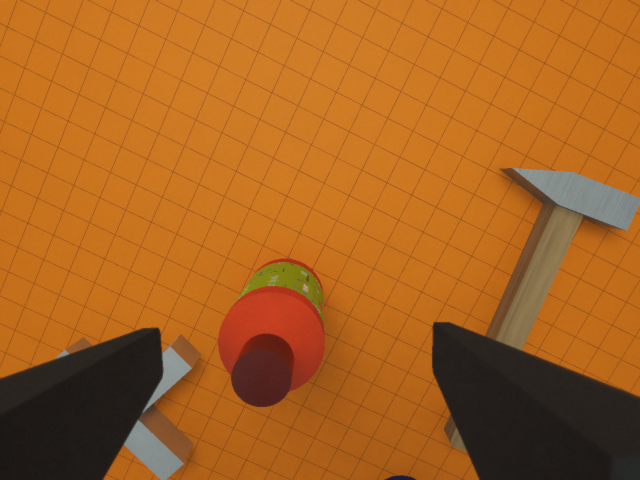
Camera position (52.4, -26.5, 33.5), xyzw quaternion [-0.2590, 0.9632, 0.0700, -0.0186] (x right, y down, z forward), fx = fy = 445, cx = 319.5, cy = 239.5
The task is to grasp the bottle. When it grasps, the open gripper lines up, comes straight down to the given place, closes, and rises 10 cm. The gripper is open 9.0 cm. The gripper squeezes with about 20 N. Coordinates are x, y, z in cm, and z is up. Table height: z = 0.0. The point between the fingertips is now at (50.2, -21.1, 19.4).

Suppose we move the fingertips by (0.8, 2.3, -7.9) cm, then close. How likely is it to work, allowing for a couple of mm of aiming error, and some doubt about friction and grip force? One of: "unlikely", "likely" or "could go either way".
could go either way

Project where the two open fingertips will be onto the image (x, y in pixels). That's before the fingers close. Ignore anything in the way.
(181, 320) and (356, 316)

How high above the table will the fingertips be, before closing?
11.5 cm
